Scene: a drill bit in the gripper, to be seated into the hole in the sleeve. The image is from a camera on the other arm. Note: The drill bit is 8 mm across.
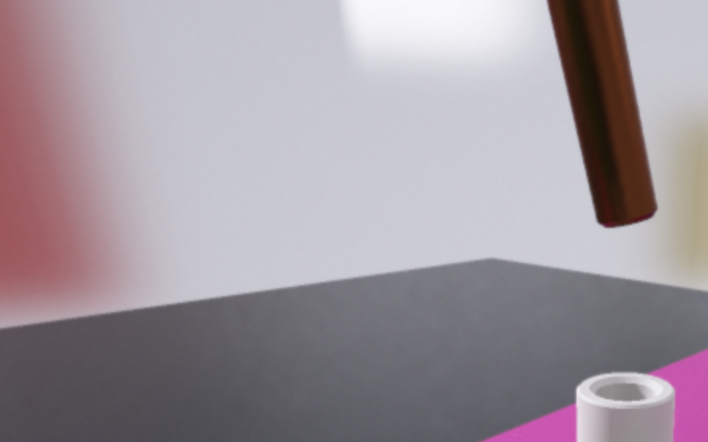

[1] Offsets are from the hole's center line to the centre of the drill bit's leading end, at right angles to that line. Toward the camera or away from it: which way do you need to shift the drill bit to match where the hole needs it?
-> Away
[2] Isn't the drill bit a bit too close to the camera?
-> Yes
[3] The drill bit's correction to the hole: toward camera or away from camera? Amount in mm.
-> Away from camera, 4.0 mm.
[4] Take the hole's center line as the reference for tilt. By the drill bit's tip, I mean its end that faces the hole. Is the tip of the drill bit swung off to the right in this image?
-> Yes.
